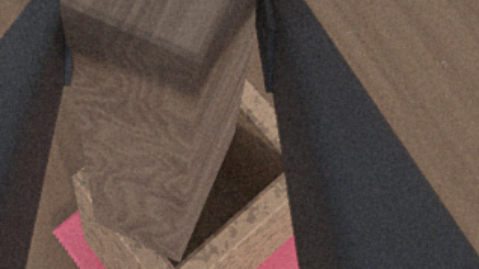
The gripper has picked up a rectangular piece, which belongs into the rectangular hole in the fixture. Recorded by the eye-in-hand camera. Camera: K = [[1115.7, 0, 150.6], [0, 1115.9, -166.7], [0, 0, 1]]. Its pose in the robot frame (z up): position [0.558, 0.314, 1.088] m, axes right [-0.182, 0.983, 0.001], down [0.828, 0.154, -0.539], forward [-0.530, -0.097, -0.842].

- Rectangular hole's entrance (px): x=199, y=171
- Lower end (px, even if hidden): x=166, y=177
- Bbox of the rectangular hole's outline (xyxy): [105, 84, 292, 266]
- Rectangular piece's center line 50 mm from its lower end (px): x=170, y=103
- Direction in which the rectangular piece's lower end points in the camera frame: [0.00, 0.54, 0.84]
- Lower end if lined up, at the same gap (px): x=200, y=166
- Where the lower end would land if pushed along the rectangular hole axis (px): x=166, y=183
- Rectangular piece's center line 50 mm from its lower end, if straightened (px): x=170, y=103

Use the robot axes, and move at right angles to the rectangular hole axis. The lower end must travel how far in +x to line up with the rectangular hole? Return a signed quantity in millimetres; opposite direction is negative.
-3.9

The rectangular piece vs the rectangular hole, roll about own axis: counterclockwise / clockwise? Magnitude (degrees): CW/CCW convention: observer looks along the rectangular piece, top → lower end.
Counterclockwise, 26 degrees

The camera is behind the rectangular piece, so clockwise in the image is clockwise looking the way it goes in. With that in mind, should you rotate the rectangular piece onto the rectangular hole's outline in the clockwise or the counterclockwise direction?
Rotate it in the clockwise direction.

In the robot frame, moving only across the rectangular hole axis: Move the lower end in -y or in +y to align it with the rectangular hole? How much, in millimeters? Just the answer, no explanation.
+y, 7.0 mm

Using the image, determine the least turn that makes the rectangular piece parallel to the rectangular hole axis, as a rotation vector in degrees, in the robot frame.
[0, 0, 0]

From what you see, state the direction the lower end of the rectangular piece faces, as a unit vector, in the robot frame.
[0.00, 0.00, -1.00]

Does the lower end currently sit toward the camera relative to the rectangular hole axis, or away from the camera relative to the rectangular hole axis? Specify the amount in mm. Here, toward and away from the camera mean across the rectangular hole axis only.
Toward, 3.4 mm

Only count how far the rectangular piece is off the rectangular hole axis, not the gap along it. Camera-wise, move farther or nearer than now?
Farther

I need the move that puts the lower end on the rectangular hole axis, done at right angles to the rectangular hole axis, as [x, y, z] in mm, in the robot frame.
[-3.9, 7.0, 0.0]

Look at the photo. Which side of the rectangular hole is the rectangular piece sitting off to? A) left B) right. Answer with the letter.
A

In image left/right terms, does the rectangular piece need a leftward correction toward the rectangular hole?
No

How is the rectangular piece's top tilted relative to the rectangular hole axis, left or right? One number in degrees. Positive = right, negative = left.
0
